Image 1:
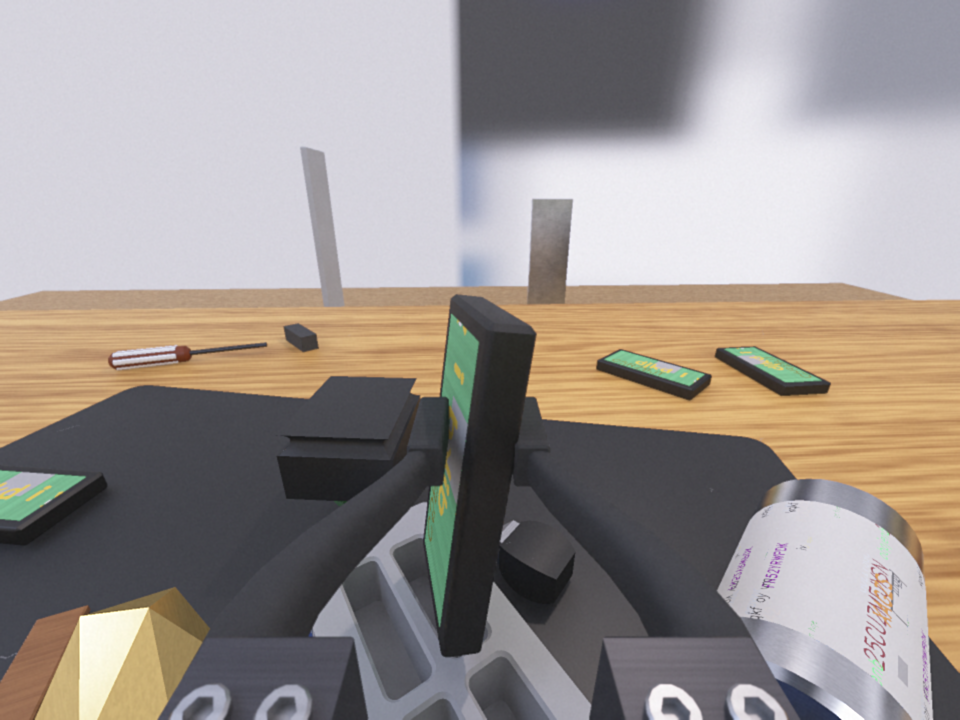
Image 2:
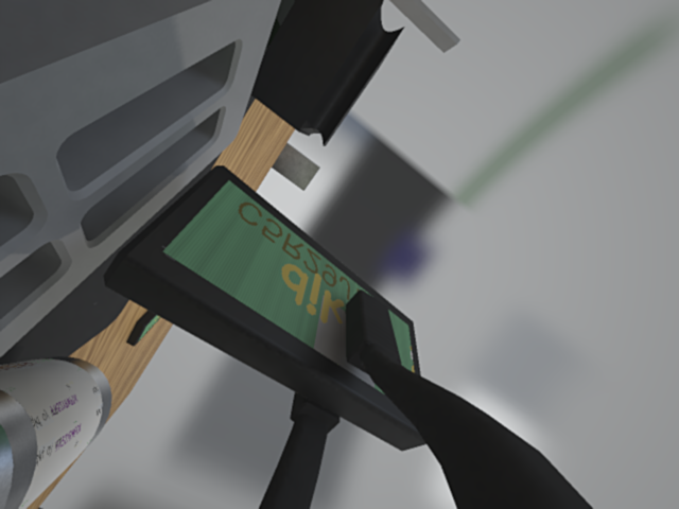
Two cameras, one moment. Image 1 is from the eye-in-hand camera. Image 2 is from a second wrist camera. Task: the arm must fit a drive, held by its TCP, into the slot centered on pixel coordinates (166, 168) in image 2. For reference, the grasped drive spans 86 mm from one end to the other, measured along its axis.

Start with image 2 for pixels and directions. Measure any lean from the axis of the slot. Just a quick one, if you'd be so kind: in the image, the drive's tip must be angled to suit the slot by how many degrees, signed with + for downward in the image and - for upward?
+4°

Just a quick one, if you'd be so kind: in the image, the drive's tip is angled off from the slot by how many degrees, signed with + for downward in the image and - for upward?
-4°

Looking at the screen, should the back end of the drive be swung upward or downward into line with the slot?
upward

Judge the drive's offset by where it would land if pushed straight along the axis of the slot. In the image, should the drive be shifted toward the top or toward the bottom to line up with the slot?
Toward the top

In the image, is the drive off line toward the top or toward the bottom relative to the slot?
Toward the bottom

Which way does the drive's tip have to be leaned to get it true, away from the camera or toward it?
Away

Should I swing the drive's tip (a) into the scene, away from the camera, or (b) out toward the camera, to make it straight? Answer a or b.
a

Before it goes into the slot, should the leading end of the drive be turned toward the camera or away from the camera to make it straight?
away

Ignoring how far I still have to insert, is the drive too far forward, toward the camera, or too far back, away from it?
It's too far forward.

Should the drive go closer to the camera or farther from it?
Farther

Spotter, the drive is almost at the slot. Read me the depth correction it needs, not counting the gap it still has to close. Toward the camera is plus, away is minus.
-4.4 mm
